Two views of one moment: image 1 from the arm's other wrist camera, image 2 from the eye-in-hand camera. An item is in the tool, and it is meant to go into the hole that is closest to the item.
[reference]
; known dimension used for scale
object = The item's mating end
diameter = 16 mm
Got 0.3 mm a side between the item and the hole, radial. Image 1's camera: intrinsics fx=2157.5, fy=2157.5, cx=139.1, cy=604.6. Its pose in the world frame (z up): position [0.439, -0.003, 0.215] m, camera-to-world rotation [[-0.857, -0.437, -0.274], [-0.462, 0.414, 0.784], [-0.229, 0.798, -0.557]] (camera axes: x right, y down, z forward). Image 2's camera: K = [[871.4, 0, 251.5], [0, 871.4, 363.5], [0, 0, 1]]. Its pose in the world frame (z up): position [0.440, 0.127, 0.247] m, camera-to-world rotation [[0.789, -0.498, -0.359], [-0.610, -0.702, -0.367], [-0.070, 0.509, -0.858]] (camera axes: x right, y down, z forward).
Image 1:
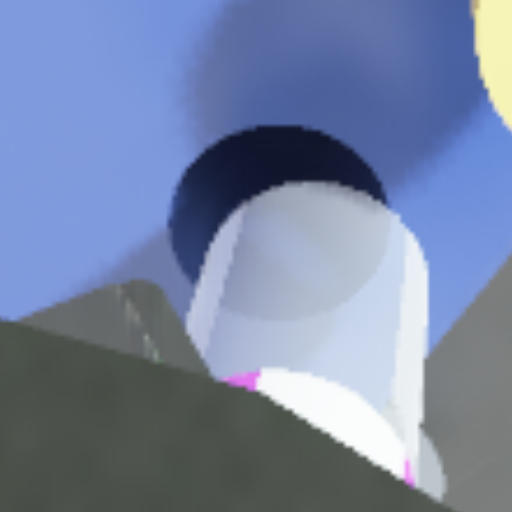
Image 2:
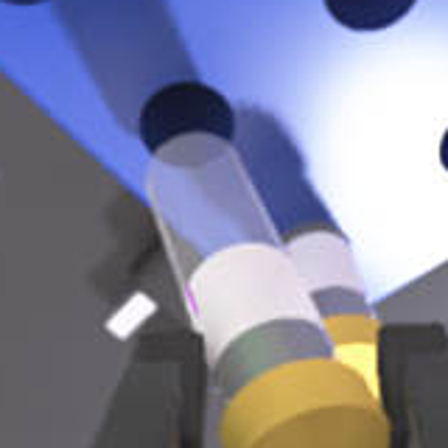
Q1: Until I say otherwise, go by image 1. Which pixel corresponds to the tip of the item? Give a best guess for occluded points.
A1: (315, 284)

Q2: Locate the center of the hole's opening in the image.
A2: (278, 226)

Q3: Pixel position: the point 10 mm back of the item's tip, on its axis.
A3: (304, 343)

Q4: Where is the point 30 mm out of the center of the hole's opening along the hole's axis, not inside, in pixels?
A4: (268, 457)

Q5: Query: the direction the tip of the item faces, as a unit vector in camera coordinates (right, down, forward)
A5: [0.14, -0.52, 0.84]

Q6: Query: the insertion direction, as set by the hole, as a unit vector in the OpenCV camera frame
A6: [0.07, -0.63, 0.77]

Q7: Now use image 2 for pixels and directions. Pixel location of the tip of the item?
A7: (192, 174)

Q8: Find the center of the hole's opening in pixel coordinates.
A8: (187, 126)

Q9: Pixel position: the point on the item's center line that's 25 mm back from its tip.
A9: (230, 263)

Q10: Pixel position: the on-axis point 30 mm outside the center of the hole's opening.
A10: (201, 230)

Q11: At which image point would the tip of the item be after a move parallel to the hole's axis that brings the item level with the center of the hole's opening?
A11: (187, 141)

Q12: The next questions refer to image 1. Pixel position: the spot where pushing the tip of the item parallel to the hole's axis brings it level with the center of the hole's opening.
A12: (317, 214)

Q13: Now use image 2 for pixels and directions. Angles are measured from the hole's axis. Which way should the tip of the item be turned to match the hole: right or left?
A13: Right

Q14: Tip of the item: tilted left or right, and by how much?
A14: Left by 9°

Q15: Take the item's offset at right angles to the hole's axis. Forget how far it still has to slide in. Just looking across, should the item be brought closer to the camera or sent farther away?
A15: closer

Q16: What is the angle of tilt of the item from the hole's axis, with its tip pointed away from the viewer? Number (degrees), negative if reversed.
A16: 0

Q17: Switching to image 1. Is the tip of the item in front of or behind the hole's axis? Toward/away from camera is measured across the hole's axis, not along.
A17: in front

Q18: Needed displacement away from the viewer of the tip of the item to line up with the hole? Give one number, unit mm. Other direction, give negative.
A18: 1
